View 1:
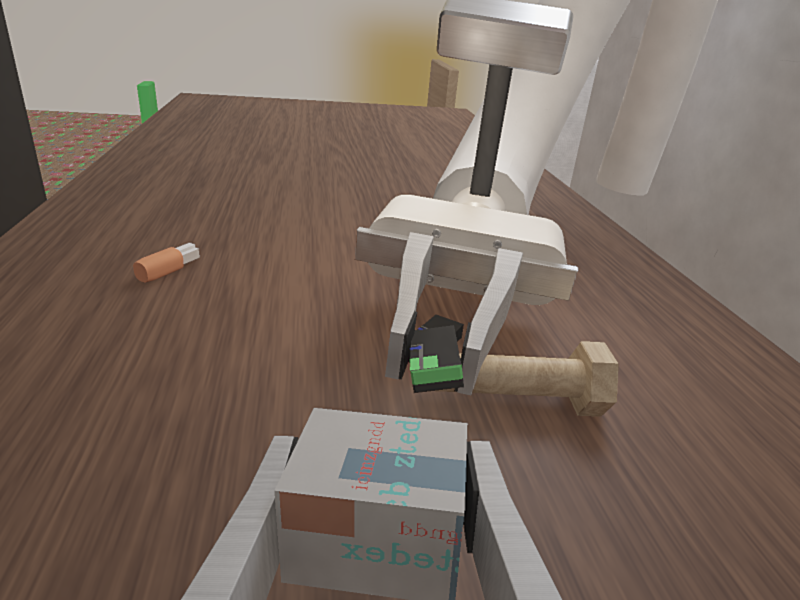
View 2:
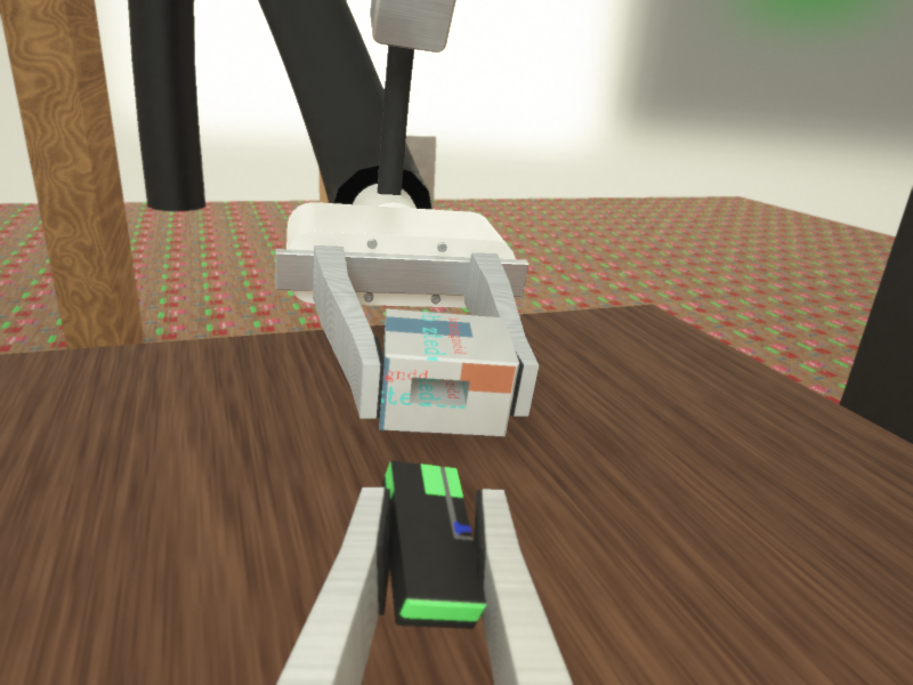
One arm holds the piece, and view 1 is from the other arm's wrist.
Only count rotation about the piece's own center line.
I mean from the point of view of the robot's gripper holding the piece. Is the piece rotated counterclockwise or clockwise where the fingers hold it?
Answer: clockwise

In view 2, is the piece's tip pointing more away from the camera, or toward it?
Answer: away

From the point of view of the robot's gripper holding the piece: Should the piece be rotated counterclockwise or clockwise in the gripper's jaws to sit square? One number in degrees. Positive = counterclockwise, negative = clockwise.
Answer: 17

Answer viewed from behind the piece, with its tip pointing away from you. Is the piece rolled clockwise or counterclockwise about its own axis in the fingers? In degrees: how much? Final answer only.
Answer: clockwise, 17°
